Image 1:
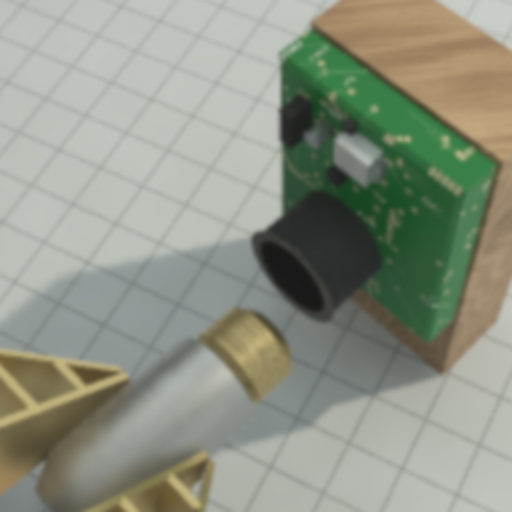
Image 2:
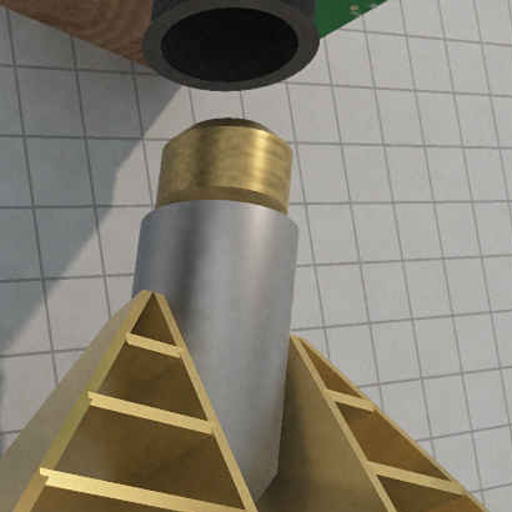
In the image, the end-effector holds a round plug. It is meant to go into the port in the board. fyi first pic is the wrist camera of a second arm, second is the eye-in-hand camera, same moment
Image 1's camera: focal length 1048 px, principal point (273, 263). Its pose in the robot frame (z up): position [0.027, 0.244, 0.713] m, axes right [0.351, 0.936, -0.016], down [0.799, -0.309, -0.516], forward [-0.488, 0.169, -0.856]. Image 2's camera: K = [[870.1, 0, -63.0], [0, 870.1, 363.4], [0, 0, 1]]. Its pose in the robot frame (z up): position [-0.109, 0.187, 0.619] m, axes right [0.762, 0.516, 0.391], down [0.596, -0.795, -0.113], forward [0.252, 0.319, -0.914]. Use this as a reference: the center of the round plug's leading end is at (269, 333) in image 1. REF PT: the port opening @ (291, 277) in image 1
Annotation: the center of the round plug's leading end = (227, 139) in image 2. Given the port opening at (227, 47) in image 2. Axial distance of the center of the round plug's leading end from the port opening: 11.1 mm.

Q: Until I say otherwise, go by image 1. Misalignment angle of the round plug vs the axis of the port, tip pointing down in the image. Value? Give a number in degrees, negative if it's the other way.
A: 0
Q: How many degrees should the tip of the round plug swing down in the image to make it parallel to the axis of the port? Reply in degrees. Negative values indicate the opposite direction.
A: 0
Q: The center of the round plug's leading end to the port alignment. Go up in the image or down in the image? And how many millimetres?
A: Up, 5.6 mm
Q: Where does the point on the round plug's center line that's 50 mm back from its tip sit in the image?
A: (74, 503)
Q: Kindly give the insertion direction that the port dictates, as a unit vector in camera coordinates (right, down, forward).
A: [0.71, -0.61, 0.35]
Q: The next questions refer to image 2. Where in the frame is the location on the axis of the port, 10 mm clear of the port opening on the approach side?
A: (220, 112)
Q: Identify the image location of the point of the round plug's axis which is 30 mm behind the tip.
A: (205, 340)
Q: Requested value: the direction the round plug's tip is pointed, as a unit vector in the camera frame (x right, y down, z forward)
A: [0.17, -0.97, 0.19]
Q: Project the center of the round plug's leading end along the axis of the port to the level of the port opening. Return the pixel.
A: (235, 69)
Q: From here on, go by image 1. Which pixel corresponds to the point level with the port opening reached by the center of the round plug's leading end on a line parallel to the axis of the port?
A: (307, 299)
